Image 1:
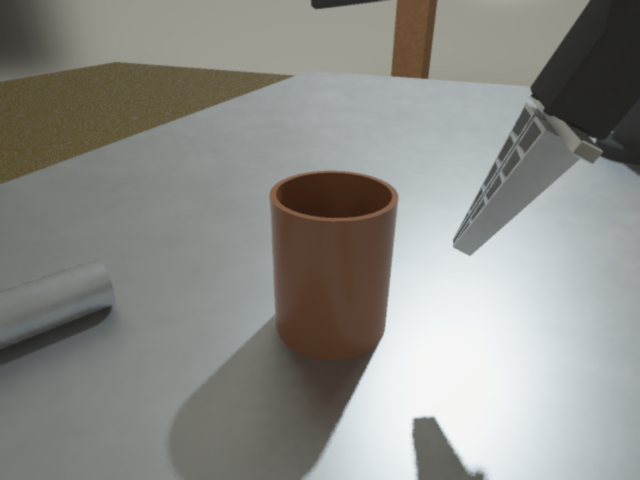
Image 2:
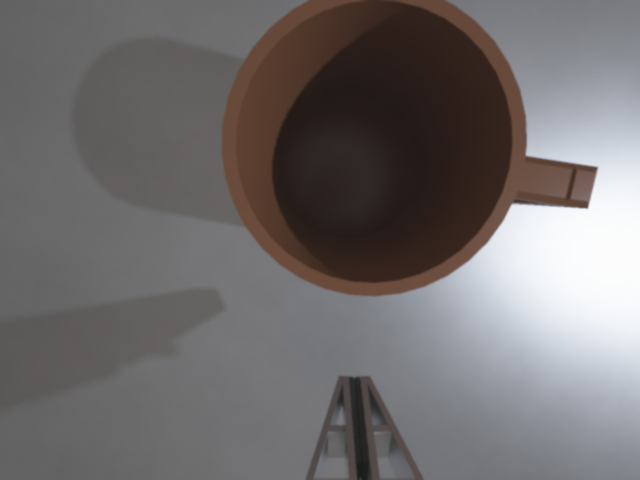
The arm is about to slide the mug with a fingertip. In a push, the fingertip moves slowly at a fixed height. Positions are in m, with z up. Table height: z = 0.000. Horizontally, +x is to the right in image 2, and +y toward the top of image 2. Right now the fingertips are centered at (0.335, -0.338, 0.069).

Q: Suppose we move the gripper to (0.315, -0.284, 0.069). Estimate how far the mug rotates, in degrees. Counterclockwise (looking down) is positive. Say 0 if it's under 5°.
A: -21

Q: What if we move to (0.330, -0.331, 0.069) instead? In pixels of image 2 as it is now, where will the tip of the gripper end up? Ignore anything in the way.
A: (338, 367)

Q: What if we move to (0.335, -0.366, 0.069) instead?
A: (352, 463)
